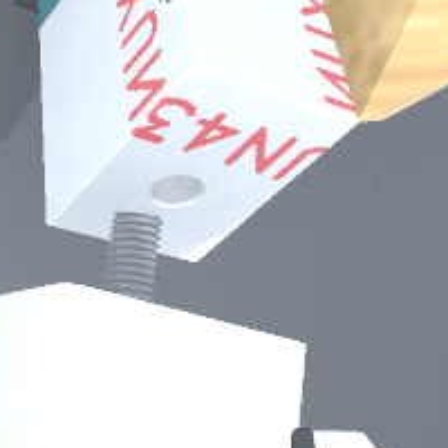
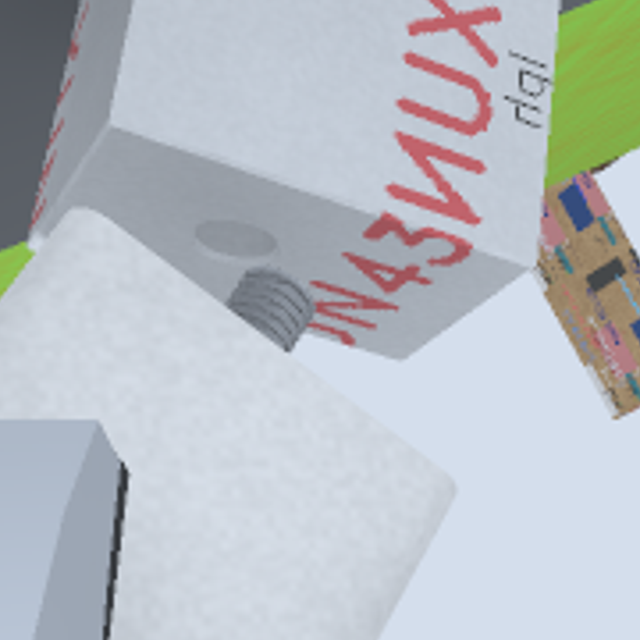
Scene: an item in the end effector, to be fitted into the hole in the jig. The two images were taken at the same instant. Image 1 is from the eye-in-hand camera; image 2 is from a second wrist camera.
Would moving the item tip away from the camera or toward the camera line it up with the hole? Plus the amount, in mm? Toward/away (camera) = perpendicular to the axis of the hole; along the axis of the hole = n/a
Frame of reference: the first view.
Away, 6 mm

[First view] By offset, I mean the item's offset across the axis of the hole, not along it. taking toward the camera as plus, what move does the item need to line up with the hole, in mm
-6 mm

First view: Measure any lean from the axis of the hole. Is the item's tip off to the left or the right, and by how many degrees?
The right, 14°

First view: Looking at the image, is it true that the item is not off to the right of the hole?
Yes

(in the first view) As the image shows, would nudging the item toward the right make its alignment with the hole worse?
No

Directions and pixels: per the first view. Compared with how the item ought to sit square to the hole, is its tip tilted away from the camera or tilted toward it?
Toward it

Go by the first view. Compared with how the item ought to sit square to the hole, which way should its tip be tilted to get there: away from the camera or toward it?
Away from the camera

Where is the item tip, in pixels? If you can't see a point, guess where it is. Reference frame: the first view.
(138, 215)

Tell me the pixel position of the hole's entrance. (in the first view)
(176, 192)

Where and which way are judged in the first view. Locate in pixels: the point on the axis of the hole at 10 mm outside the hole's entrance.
(186, 261)

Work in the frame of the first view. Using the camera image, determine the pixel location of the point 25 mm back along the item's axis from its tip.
(106, 439)

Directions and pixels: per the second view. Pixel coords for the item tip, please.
(281, 292)

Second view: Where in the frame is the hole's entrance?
(234, 243)

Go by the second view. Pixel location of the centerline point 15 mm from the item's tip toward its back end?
(178, 447)

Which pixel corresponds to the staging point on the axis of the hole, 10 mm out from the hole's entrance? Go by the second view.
(215, 359)

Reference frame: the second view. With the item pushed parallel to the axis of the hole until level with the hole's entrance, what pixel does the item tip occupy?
(293, 212)

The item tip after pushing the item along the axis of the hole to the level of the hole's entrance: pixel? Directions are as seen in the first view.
(133, 169)
